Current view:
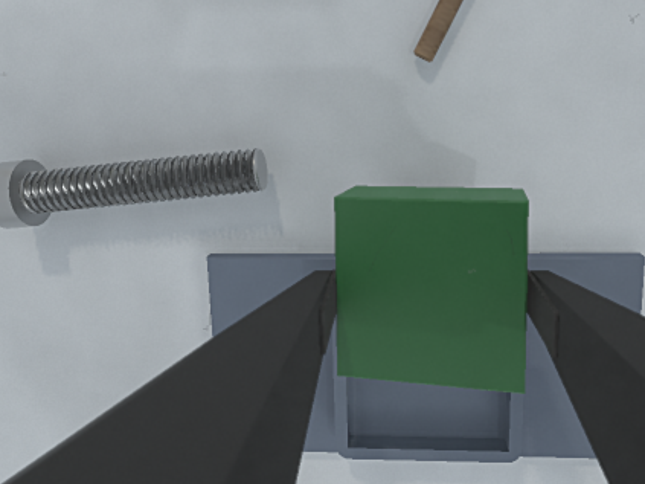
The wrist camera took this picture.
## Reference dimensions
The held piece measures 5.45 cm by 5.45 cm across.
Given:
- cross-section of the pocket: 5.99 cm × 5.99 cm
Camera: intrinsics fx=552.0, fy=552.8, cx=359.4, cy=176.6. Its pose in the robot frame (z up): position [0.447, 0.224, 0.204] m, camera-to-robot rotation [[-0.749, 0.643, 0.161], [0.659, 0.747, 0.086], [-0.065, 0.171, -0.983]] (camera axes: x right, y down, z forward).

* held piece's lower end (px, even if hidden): (436, 267)
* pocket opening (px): (427, 375)
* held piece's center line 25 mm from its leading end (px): (428, 290)
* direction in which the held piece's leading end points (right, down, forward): [0.23, -0.10, 0.97]
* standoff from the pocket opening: 9.2 mm
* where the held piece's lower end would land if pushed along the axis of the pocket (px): (434, 259)
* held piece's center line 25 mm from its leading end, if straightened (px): (442, 296)
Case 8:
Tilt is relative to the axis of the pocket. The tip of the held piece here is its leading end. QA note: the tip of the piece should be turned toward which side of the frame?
Left
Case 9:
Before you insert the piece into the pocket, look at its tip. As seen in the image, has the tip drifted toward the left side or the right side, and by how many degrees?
The right side, 8.7 degrees
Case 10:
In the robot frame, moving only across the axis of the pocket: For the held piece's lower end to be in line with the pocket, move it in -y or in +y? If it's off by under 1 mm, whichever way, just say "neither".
+y
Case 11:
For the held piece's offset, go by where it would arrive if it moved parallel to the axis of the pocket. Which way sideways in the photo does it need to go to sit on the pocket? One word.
left
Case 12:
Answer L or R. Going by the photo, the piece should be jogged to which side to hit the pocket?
L
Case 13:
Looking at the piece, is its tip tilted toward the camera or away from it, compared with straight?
away
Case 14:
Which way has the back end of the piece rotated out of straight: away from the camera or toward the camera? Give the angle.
Toward the camera, 5.2°
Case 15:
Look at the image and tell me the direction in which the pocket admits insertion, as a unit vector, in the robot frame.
[0.00, 0.00, -1.00]
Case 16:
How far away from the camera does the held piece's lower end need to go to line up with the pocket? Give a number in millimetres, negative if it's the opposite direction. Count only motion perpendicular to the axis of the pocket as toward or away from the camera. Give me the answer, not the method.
43.6
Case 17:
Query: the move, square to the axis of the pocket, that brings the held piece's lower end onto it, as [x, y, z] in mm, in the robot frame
[30.4, 32.3, 0.0]
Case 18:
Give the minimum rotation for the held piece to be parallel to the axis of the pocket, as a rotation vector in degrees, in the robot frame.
[-9, -5, 0]
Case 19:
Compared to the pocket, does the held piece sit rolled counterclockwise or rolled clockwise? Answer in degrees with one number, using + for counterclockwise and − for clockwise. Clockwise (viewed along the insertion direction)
0.0
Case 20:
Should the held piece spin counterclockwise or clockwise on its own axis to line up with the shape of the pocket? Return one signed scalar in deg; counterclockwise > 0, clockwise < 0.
0.0
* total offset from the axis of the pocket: 44.4 mm
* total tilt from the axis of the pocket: 10.1°
